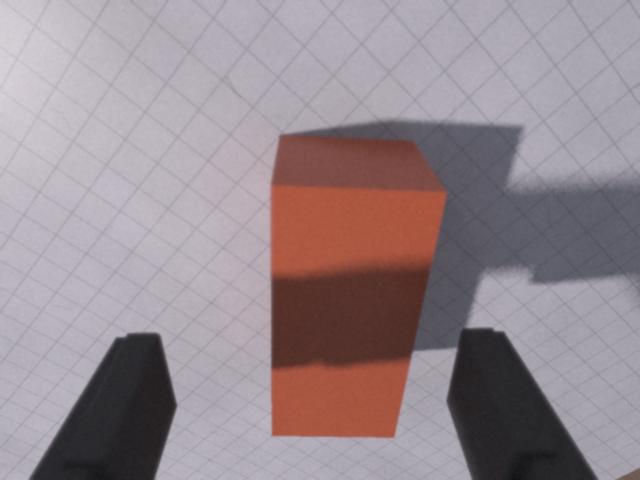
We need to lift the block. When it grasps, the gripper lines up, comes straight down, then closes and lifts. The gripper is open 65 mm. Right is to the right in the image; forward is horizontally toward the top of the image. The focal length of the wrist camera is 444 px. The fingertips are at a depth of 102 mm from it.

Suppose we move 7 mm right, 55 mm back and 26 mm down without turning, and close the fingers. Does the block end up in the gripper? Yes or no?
No

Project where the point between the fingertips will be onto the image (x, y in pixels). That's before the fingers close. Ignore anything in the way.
[332, 426]
